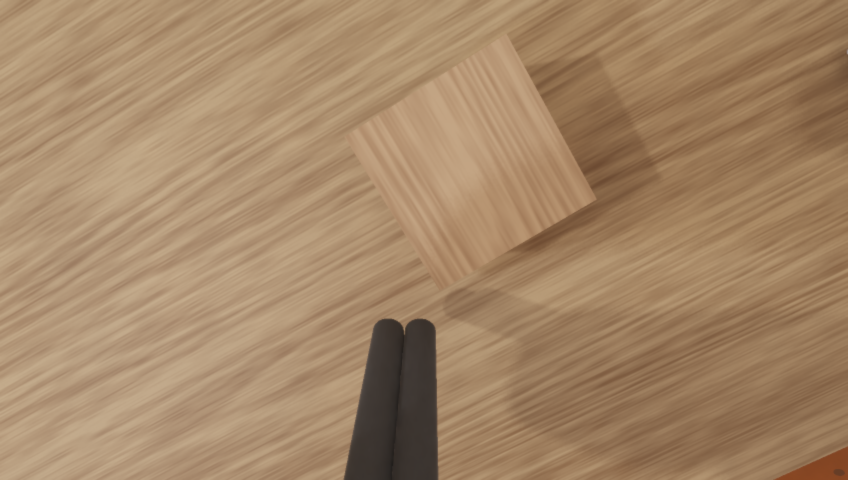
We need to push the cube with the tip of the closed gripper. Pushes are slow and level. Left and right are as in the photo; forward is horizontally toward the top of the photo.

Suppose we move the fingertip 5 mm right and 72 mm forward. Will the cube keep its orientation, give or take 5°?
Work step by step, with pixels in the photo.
The push goes from (404, 331) to (417, 142).
In the photo, it goes mostly up.
The center of mass is at (464, 168).
The push's line passes left of the center of mass.
Pushing up, left of the center of mass, turns it clockwise.
Answer: No.

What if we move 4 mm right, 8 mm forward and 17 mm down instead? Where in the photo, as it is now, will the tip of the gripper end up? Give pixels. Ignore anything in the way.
(417, 298)
